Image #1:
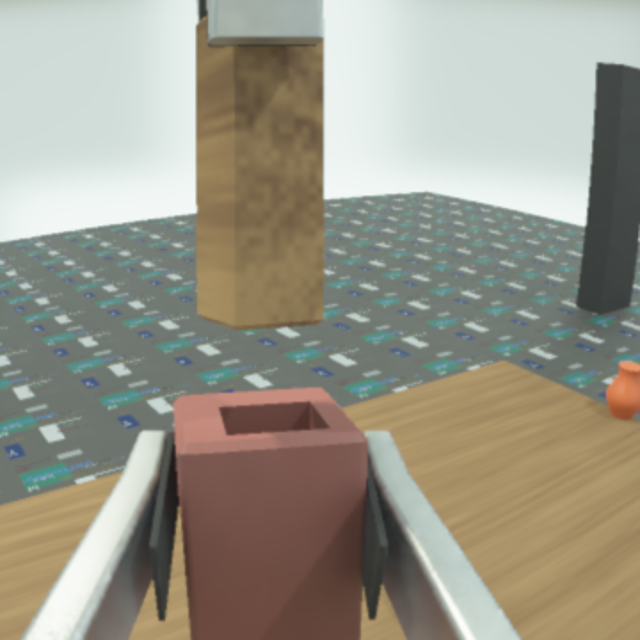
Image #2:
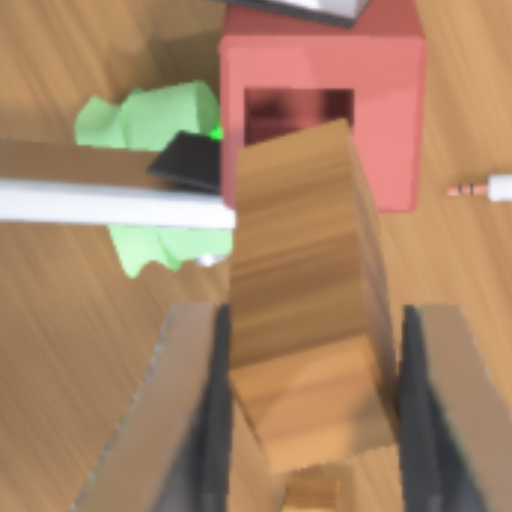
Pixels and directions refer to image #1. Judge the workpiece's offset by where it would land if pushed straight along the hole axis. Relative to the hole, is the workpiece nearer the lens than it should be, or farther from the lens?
Farther

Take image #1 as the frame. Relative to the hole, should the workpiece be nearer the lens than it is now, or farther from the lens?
Nearer

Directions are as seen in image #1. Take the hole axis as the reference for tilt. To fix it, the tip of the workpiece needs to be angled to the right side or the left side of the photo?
It needs to be angled to the right side.

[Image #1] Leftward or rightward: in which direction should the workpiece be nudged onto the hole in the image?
Rightward

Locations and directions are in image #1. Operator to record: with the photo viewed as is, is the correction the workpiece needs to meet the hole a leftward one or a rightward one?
Rightward
